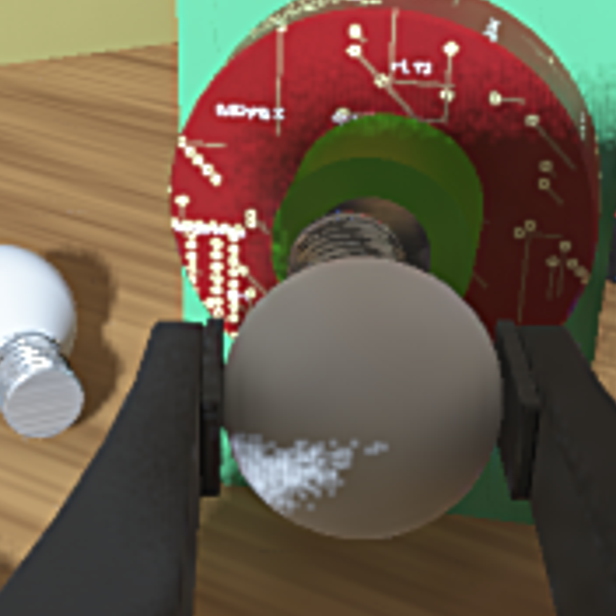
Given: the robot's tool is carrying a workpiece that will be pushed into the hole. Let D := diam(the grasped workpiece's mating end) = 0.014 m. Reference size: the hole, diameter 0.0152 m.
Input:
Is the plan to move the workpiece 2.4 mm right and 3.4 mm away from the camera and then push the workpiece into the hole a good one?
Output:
No. Tilt the workpiece's rear end 11° left and 4° away from the camera, pivoting on its leading end. Then make that move, and push it straight in.
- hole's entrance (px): (370, 253)
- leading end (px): (345, 263)
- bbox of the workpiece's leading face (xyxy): [289, 211, 402, 313]
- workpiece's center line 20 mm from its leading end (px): (355, 345)
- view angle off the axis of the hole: 27°
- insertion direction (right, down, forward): [0.21, -0.49, 0.85]
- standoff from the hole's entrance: 11.4 mm
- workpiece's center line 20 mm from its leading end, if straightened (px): (315, 345)
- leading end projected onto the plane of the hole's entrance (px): (360, 223)
